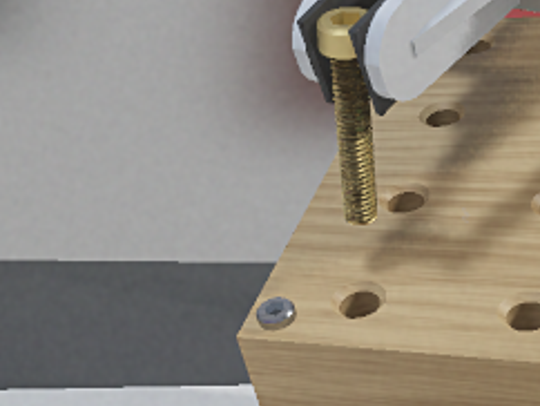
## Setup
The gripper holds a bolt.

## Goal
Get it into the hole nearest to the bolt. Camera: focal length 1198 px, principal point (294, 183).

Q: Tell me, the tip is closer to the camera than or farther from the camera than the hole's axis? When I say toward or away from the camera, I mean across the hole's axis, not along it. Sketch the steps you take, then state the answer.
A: Tip at (360, 216), hole at (358, 299)
Gap along the axis ≈ 10.7 mm
Pushed straight in, it lands at (372, 264)
Its miss has a component of 30.4 px farther from the camera
Scale that way ≈ 3.61 px/mm
Offset = 30.4 / 3.61 = 8.4 mm
Final answer: Farther

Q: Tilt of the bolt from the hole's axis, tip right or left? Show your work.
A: Tip at (360, 216)
30 mm back along its center line: (349, 61)
If it were straight, that would be at (325, 65)
The difference has a component of 24.3 px right
At about 6.35 px/mm, that's 24.3 / 6.35 = 3.8 mm
Its back end leans asin(3.8 / 30) = 7° that way, so its tip points left
Final answer: Left
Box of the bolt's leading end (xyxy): [344, 206, 377, 226]
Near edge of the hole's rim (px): (361, 312)
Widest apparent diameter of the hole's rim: 42 px
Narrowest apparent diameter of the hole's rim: 27 px
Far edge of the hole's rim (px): (355, 286)
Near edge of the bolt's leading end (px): (363, 226)
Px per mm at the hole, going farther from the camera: 3.7
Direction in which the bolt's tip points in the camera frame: [0.09, 0.83, 0.55]
